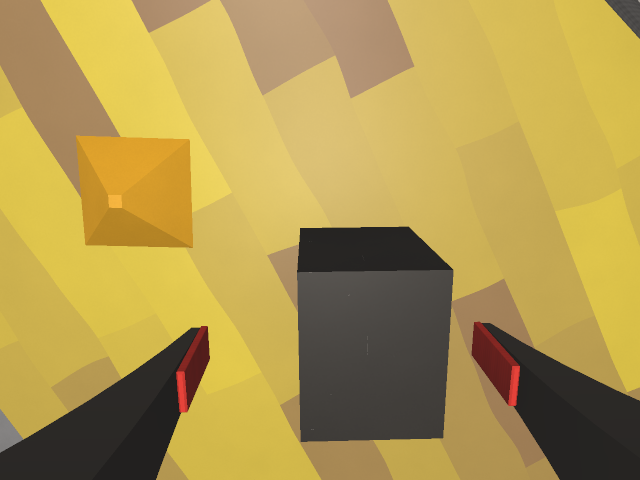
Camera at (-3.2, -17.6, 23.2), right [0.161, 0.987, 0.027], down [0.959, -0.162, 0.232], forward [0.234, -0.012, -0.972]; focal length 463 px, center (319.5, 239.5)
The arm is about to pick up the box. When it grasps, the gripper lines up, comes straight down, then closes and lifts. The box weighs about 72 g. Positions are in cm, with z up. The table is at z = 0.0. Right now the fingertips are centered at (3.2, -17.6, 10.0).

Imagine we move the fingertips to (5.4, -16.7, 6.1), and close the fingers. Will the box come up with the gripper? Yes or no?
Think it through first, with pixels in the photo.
Open fingertips: (264, 345) and (468, 342)
Their height above the table: 6.1 cm
Way in: clear.
The fingers overlap it by 1.4 cm from their tips.
Width at the pads: 5.5 cm
Once gripped, the pads press on it head-on.
Weight: about 72 g
Center of mass: (362, 319), 0.1 cm horizontally from the middle of where it's gripped
The pads can hold that.
Answer: Yes

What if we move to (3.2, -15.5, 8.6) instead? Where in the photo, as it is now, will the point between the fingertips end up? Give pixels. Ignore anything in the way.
(400, 312)

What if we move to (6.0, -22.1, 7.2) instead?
(232, 393)

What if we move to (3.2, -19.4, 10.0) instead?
(287, 348)

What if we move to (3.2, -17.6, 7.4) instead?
(336, 309)

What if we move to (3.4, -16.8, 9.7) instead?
(367, 338)

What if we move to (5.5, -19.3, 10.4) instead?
(301, 421)

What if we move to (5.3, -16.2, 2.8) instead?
(366, 308)
